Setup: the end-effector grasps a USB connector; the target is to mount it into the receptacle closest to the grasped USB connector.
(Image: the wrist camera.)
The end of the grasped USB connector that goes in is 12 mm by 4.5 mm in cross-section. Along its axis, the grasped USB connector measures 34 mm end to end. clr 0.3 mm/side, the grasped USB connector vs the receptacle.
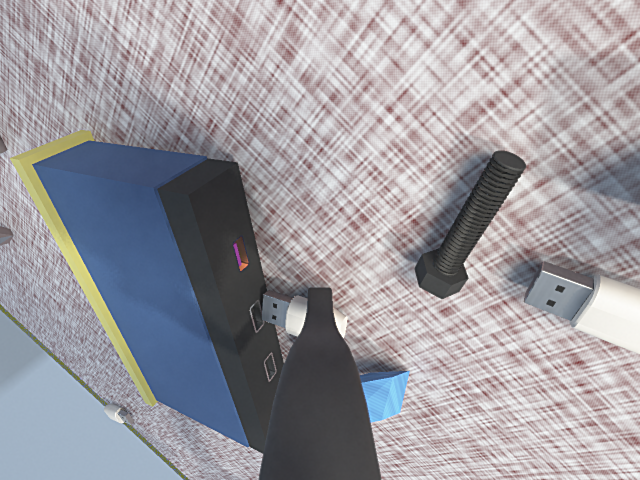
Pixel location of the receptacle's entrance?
[257, 316]
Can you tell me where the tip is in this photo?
[265, 304]
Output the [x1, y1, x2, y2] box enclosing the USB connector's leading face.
[261, 289, 268, 320]
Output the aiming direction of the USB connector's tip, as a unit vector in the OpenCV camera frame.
[-0.91, -0.24, 0.34]
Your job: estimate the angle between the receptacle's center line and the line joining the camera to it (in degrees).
58°
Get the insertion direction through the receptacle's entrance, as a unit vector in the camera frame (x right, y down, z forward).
[-0.87, -0.19, 0.45]
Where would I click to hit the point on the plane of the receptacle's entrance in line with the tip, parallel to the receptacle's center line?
[260, 303]
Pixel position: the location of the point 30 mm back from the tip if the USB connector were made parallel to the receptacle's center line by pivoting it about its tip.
[331, 325]
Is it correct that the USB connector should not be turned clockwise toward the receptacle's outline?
Yes
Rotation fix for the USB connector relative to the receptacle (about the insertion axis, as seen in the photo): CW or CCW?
CCW
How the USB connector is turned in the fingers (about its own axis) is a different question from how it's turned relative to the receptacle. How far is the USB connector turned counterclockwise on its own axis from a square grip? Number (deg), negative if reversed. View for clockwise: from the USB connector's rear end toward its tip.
0
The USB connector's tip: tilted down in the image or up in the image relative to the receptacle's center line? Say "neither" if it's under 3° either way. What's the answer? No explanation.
neither
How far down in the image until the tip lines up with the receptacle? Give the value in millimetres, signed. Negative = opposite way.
+5
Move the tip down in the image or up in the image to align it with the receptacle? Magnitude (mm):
Down, 5 mm
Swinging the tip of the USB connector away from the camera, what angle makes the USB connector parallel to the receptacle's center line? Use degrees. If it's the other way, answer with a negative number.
+7
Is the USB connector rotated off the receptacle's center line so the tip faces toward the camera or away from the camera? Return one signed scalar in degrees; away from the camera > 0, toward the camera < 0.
-7
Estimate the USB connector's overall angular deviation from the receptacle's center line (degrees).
7°
